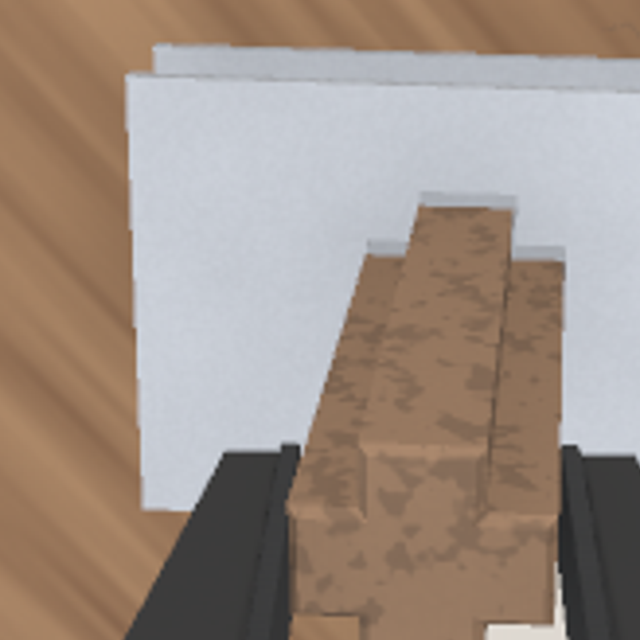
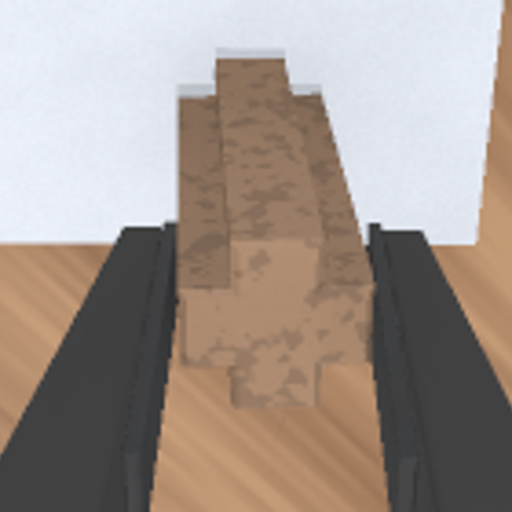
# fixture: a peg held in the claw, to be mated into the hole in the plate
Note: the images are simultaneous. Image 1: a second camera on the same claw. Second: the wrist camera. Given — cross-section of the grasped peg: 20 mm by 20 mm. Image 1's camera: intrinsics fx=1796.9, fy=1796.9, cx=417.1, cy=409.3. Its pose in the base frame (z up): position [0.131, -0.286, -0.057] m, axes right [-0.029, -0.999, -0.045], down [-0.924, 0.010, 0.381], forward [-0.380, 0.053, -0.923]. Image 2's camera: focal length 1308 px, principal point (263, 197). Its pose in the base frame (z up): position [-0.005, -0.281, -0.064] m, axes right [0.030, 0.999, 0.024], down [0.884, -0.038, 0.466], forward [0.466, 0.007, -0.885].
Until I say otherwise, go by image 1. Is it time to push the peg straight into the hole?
Not yet. Swing the peg's rear end 2 degrees toward the camera, pivoting on its leading end. Then guide it straight in.
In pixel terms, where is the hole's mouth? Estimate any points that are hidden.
(464, 289)
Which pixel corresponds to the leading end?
(464, 298)
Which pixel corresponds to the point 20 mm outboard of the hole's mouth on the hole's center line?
(460, 357)
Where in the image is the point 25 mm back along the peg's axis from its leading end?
(448, 399)
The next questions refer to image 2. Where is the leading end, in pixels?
(249, 124)
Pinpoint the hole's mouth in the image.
(249, 116)
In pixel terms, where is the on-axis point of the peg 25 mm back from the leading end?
(259, 201)
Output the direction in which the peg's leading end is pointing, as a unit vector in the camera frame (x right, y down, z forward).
[-0.06, -0.43, 0.90]
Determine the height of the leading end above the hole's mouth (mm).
2.9
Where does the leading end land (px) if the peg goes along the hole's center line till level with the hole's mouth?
(249, 116)
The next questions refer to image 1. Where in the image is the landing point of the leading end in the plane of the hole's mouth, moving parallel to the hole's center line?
(464, 289)
